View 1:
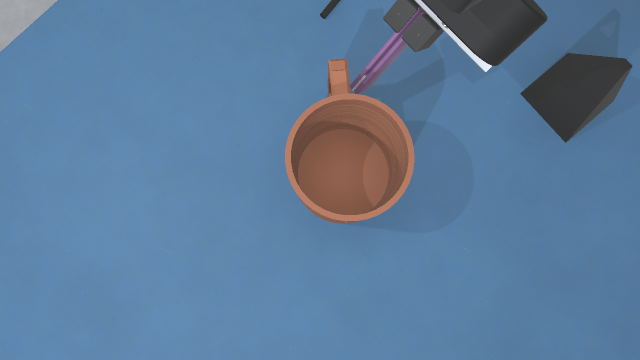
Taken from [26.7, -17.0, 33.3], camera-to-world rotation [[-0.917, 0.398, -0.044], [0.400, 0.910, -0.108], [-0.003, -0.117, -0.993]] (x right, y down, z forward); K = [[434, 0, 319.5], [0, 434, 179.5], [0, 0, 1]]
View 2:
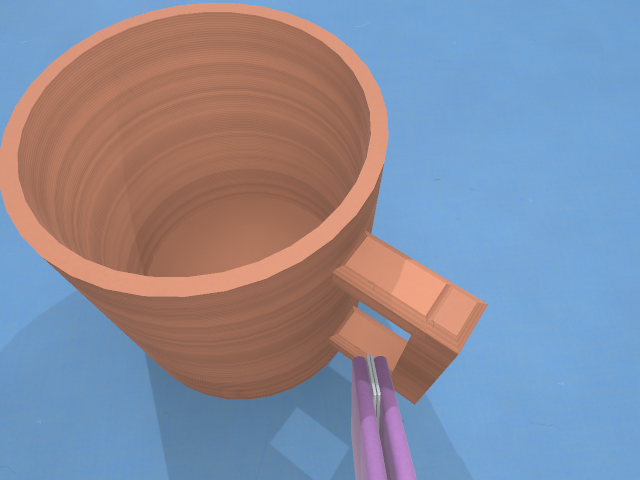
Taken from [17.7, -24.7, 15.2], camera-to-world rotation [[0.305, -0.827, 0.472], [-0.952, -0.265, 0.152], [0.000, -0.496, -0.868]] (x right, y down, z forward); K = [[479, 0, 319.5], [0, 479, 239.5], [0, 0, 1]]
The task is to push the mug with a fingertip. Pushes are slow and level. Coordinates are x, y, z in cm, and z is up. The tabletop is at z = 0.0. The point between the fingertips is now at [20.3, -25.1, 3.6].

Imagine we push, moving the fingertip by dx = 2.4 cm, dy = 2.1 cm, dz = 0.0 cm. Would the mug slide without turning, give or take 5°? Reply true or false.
false

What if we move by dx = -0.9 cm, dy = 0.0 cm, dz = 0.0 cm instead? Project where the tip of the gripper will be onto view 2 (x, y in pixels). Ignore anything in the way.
[357, 435]

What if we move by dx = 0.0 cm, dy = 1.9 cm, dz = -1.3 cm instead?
[293, 383]

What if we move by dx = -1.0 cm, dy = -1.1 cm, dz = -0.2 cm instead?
[401, 456]

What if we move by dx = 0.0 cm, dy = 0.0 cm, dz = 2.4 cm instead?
[379, 369]

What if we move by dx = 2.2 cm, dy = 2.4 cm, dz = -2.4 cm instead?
[304, 319]

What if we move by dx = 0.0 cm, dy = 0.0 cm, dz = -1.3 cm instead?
[363, 407]

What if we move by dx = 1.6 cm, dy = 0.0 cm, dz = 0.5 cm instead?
[386, 327]
